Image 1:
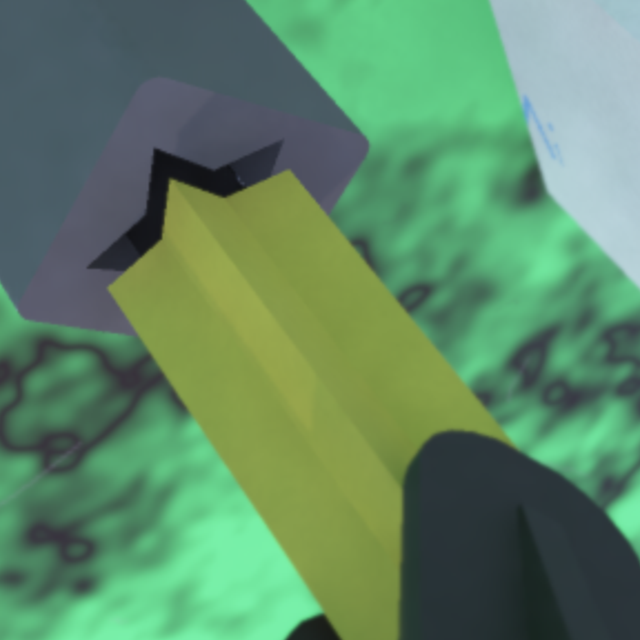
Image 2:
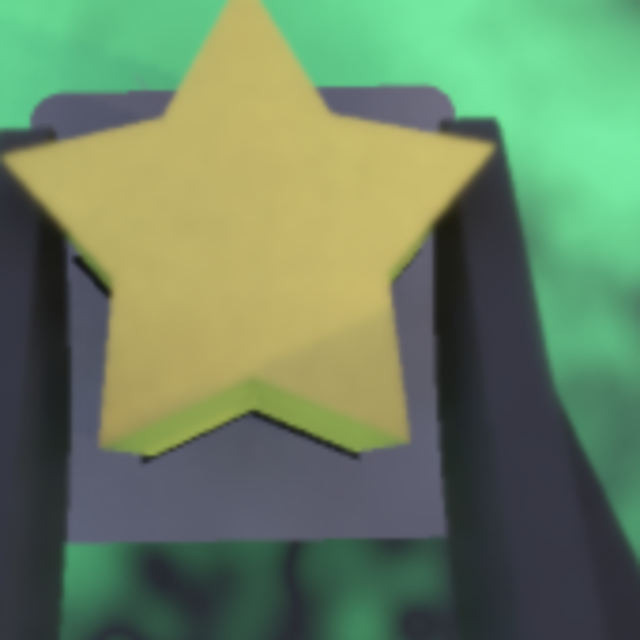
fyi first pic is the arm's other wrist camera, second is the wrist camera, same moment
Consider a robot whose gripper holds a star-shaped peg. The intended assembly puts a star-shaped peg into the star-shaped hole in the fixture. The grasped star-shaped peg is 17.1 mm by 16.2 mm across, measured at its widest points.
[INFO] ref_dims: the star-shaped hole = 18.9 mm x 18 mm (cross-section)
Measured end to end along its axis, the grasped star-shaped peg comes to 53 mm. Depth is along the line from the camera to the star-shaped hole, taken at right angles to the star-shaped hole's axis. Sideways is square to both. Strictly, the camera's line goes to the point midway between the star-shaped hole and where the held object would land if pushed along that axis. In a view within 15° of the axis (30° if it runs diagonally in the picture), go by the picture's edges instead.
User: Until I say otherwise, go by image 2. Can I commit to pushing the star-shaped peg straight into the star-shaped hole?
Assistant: Yes. It's lined up and straight, so push it straight in.
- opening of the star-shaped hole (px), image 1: [199, 226]
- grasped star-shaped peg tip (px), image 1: [210, 249]
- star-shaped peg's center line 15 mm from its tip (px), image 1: [300, 369]
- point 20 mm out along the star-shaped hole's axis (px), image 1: [318, 386]
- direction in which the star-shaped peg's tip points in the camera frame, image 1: [-0.51, -0.66, 0.56]
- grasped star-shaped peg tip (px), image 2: [251, 314]
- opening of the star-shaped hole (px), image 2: [246, 311]
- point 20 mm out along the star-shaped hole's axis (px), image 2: [245, 288]
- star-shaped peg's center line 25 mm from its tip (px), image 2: [250, 283]
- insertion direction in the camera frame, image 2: [0.03, 0.16, 0.99]
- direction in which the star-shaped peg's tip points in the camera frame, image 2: [0.03, 0.16, 0.99]
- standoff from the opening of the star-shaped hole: 2.8 mm
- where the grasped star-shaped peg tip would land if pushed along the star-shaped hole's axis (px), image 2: [251, 316]
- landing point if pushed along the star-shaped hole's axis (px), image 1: [195, 227]
